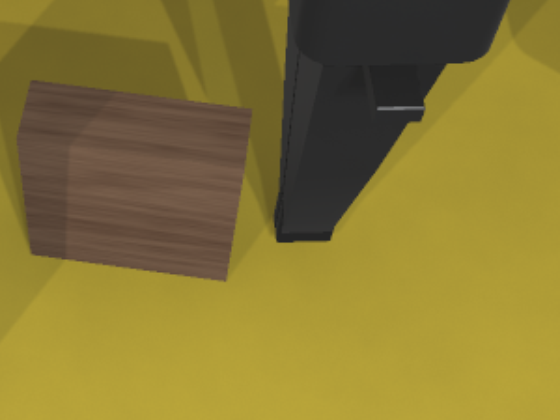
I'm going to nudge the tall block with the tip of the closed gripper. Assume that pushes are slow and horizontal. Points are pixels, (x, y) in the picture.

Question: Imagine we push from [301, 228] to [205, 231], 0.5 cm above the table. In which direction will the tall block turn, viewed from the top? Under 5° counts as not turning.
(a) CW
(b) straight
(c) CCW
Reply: b
